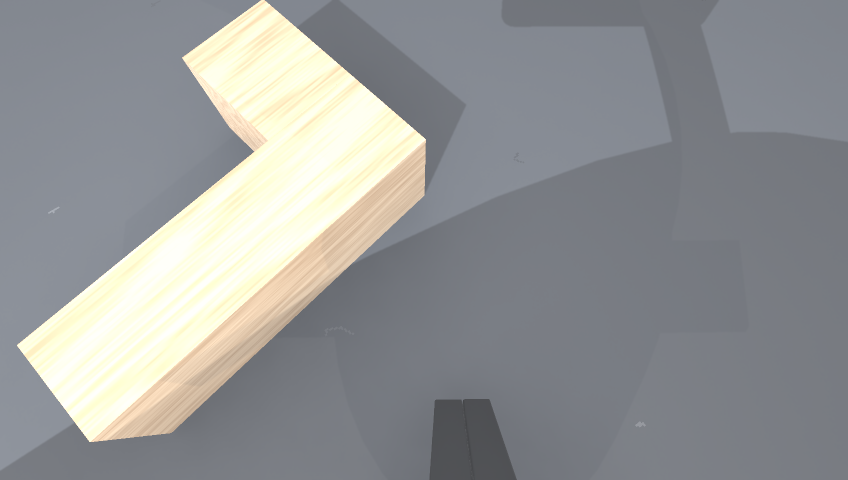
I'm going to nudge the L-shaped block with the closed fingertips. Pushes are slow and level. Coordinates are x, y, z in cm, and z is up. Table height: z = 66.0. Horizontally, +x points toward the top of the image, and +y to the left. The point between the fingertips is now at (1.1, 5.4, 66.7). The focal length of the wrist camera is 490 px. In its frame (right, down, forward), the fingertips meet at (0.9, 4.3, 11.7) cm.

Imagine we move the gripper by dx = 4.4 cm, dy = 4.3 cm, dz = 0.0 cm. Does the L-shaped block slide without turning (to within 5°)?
Yes
